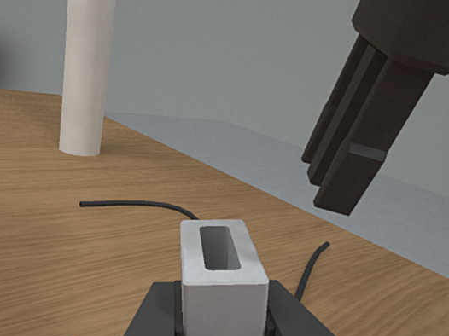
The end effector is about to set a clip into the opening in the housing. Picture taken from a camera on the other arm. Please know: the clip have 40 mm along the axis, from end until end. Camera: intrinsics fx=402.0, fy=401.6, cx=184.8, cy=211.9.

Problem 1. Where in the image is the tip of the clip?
(322, 184)
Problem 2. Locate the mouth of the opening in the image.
(218, 245)
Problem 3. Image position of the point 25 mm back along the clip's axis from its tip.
(410, 16)
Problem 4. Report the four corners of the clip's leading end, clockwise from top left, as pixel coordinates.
(300, 157), (329, 165), (350, 216), (314, 206)
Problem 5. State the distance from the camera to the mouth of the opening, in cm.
7.5 cm
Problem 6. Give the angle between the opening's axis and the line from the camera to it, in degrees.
64°
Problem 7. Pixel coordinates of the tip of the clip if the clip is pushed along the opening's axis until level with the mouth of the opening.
(313, 261)
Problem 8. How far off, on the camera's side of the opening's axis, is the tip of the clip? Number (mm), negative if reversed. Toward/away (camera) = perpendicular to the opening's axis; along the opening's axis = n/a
3.0
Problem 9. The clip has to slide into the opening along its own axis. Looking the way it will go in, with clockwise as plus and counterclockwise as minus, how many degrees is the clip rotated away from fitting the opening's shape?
+7°
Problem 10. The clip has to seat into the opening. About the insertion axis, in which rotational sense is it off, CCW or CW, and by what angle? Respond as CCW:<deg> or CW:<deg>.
CW:7
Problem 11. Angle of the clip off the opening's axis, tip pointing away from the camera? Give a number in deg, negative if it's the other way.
11
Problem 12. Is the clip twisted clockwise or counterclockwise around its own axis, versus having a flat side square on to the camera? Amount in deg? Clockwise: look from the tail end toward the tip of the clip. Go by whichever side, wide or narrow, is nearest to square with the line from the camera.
counterclockwise, 22°
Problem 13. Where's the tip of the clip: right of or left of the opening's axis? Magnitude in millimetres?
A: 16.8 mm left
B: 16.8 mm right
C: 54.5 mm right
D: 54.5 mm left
B
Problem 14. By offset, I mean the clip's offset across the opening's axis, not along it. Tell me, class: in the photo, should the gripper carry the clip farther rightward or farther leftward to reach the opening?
It should carry it farther leftward.
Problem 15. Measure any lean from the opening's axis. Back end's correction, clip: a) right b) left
b
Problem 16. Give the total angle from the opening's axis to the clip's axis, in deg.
20°
